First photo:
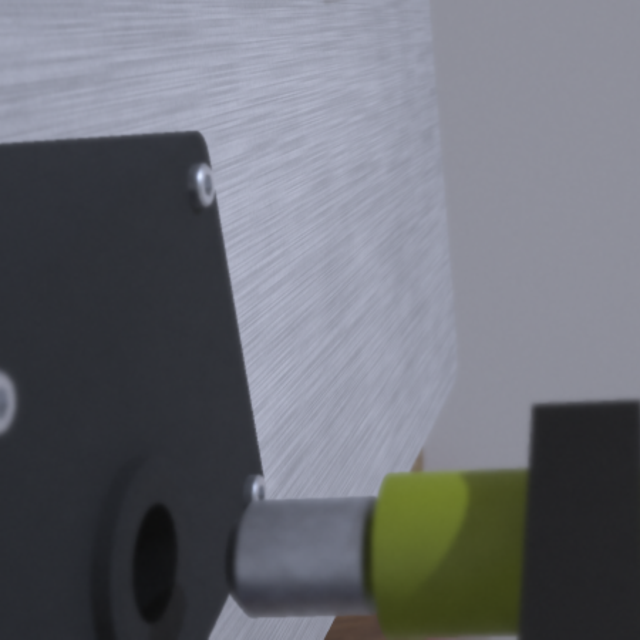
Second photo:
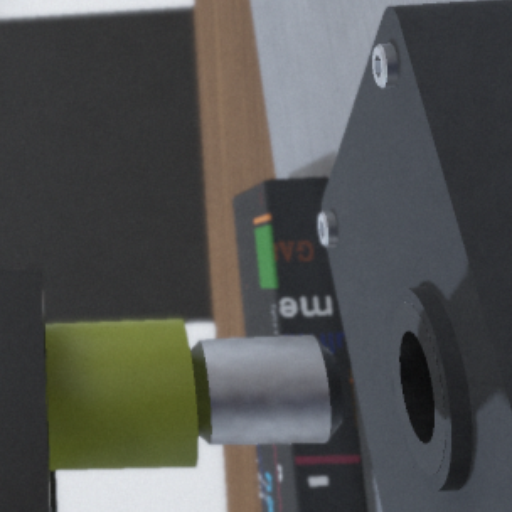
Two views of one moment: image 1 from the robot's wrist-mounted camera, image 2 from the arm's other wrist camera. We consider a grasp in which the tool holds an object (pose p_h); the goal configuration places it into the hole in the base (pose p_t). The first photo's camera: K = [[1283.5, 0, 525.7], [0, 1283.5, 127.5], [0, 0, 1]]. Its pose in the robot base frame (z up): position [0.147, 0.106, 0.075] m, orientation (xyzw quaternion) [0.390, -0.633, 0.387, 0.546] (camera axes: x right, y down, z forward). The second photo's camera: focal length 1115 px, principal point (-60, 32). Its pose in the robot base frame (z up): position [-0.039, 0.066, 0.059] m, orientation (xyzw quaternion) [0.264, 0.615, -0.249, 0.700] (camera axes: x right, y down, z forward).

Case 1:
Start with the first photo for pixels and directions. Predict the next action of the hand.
It's lined up and straight, so slide it straight in.
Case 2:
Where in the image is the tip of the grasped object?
(238, 558)
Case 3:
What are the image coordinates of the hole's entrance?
(155, 562)
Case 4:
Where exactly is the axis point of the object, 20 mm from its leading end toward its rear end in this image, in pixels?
(456, 552)
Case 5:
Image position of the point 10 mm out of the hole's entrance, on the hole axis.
(262, 559)
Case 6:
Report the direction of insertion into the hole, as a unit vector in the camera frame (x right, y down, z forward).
[-0.99, 0.06, 0.10]
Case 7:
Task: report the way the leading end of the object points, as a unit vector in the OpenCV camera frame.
[-0.99, 0.06, 0.11]
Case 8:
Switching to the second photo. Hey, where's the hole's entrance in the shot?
(416, 386)
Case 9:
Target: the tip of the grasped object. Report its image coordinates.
(333, 387)
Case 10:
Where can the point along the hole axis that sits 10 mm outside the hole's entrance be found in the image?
(311, 389)
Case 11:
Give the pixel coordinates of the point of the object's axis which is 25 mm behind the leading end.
(77, 395)
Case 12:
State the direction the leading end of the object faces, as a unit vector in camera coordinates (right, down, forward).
[0.99, -0.06, -0.10]
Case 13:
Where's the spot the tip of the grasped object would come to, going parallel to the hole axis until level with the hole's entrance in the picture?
(416, 385)
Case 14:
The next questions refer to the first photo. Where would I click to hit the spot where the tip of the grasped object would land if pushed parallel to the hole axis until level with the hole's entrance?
(155, 561)
